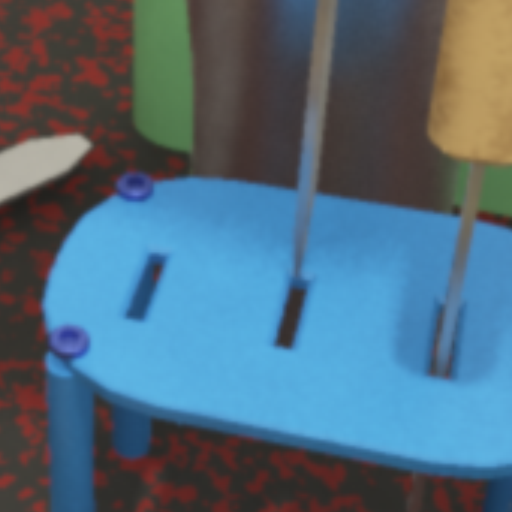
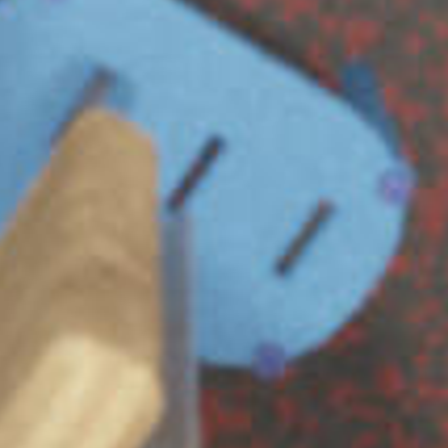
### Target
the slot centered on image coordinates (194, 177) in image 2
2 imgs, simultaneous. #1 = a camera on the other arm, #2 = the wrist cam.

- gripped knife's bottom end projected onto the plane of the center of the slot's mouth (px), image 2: (168, 220)
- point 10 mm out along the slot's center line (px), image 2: (196, 208)
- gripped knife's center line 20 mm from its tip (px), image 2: (167, 294)
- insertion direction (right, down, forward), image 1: [0.03, 0.80, 0.60]
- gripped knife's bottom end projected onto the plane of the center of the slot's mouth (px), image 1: (298, 269)
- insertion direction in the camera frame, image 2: [0.00, -0.32, 0.95]
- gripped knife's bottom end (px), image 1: (299, 267)
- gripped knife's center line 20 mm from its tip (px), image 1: (315, 115)

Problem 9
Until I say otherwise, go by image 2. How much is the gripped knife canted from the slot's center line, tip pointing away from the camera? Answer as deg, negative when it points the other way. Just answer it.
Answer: -1
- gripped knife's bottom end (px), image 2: (168, 221)

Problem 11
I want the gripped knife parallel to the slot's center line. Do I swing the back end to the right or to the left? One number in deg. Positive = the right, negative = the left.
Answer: 1
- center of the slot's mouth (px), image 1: (292, 308)
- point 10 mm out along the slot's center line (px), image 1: (299, 236)

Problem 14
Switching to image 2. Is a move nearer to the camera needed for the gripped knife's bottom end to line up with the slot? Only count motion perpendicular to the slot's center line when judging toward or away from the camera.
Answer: yes

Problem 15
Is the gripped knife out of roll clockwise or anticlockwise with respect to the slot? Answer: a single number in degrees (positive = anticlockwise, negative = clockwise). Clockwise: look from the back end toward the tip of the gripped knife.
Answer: 2

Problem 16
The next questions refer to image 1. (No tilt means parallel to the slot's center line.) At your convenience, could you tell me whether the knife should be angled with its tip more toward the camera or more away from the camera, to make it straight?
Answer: Away

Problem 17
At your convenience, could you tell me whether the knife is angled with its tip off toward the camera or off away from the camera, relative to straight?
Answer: Toward
